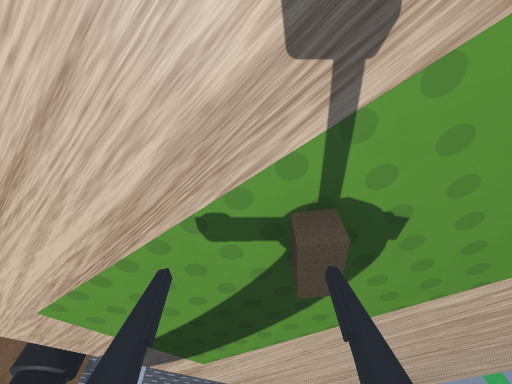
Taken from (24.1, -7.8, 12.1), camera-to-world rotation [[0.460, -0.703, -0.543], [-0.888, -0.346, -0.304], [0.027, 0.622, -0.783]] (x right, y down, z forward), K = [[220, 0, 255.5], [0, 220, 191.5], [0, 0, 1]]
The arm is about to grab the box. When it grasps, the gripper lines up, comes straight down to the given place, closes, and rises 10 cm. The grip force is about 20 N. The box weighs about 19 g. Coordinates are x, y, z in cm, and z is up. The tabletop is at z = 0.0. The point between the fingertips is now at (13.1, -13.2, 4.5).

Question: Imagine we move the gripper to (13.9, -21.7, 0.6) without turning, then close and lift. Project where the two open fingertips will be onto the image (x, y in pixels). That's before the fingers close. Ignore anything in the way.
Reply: (287, 249) and (398, 248)

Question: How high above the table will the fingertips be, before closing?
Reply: 0.6 cm

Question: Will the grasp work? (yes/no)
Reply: yes

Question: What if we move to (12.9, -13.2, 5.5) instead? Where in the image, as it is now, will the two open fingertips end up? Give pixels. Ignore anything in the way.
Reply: (165, 290) and (328, 287)

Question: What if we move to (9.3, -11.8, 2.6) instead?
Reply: (146, 270) and (272, 268)

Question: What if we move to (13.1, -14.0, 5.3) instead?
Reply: (180, 288) and (340, 285)

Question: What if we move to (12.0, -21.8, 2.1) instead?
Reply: (278, 276) and (389, 274)

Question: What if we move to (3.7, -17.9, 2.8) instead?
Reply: (200, 317) and (298, 315)

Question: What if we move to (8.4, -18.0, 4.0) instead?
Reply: (218, 309) and (334, 307)

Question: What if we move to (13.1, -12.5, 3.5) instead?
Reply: (164, 255) and (313, 253)
